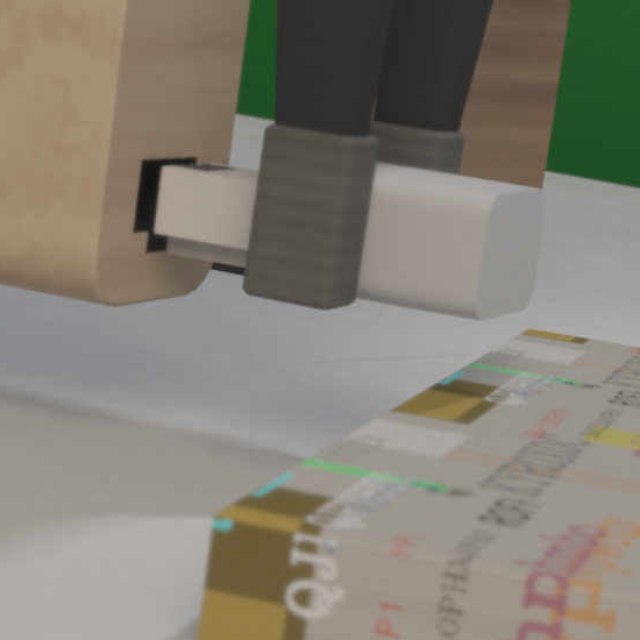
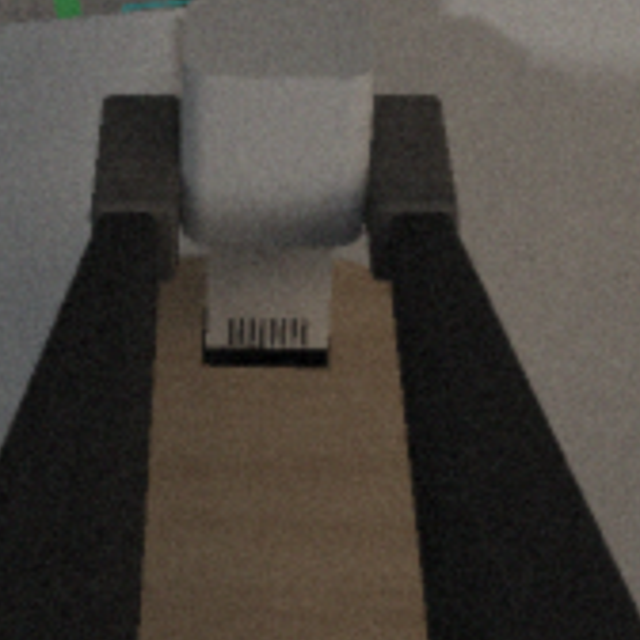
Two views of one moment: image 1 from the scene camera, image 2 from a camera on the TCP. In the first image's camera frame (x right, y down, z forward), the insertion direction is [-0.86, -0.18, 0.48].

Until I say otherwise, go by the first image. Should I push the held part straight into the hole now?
Yes. It's lined up and straight, so guide it straight in.

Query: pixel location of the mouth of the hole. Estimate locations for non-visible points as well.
[165, 194]

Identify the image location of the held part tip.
[183, 197]

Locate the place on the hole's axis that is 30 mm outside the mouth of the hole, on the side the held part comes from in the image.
[446, 242]

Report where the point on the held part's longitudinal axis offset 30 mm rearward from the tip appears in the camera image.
[466, 245]

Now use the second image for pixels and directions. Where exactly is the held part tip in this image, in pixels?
[266, 322]

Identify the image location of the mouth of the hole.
[265, 337]

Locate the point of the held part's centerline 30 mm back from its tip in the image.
[276, 75]

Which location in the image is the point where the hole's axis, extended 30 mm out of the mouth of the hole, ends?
[277, 92]

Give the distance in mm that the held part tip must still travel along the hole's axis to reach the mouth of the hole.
2.0 mm

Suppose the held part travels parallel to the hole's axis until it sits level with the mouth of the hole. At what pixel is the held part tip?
[265, 337]

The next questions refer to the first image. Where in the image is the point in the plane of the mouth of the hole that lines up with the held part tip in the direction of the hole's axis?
[165, 194]

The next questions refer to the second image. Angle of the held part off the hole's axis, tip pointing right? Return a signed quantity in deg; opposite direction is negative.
0

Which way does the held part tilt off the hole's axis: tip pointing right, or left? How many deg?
0 deg
